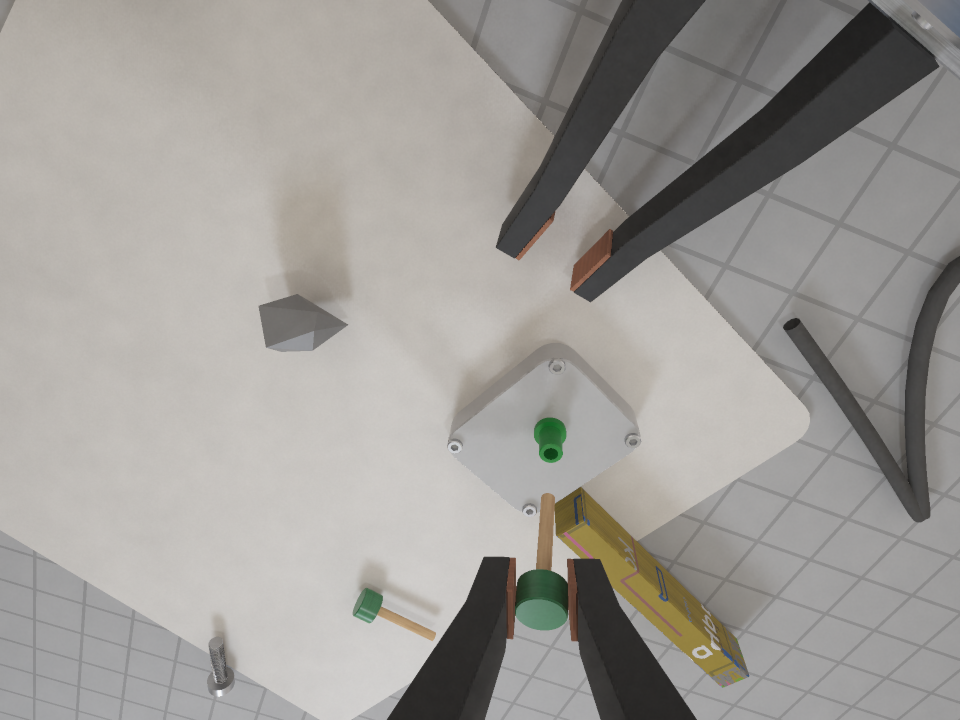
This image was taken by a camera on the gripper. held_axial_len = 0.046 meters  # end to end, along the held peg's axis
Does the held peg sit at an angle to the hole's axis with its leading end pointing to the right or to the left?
right
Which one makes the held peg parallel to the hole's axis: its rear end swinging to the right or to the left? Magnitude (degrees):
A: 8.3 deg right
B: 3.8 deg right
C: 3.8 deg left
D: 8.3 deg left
B
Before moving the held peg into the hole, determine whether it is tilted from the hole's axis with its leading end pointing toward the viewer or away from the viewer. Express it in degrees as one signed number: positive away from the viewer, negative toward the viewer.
-4.5
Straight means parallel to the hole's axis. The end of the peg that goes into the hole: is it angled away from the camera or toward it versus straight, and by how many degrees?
Toward the camera, 4.5°
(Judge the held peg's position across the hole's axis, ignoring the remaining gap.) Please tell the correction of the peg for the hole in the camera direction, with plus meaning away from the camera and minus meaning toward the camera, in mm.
+3.4 mm
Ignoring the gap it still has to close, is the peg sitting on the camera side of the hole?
Yes
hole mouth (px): [550, 454]
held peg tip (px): [548, 498]
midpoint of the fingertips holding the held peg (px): [541, 579]
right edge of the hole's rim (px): [558, 453]
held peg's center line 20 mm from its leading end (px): [545, 543]
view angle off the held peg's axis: 45.6 deg
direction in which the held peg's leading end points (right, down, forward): [0.14, -0.54, 0.83]
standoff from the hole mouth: 29.8 mm
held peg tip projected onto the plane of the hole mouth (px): [546, 447]
